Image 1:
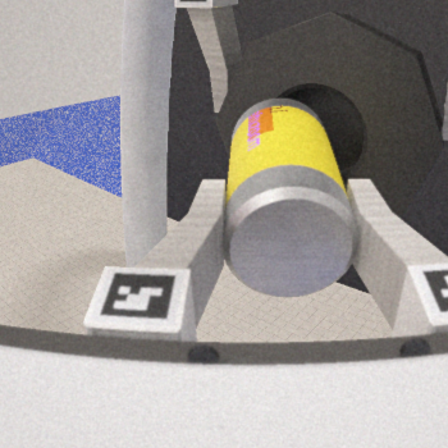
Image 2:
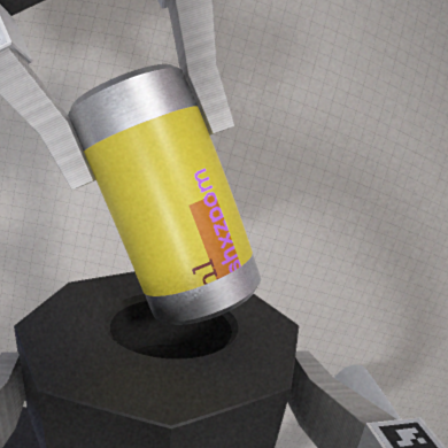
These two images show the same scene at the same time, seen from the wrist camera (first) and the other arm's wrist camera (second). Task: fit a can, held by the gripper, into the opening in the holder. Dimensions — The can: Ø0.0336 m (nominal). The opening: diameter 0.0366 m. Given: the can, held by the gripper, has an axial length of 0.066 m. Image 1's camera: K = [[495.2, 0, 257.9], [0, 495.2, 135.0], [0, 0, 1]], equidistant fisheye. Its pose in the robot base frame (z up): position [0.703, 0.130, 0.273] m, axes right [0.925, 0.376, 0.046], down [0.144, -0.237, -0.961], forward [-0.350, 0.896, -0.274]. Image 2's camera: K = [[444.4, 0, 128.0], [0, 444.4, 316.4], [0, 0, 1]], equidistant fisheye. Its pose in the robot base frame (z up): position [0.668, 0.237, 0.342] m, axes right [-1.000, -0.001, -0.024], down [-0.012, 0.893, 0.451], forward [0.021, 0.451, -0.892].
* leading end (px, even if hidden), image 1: [279, 140]
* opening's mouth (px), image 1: [313, 138]
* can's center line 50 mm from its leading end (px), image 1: [287, 215]
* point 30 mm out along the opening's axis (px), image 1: [286, 158]
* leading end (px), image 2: [208, 300]
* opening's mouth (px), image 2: [171, 321]
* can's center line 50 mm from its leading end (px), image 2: [144, 138]
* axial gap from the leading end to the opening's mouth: 6.5 mm
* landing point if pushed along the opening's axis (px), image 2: [206, 319]
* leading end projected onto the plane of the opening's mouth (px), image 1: [284, 136]

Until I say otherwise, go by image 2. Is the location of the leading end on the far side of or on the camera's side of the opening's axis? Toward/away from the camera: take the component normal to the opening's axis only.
far side

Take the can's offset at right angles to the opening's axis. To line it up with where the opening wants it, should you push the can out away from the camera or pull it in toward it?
Pull in

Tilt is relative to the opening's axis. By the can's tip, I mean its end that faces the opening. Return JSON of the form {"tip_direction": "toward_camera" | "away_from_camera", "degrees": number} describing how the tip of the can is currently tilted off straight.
{"tip_direction": "toward_camera", "degrees": 7}

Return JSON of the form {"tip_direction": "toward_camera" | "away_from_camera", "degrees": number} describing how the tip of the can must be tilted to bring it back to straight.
{"tip_direction": "away_from_camera", "degrees": 7}

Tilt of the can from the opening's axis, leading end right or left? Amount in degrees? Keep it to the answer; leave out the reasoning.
right, 24 degrees

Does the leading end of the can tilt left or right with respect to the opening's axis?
right
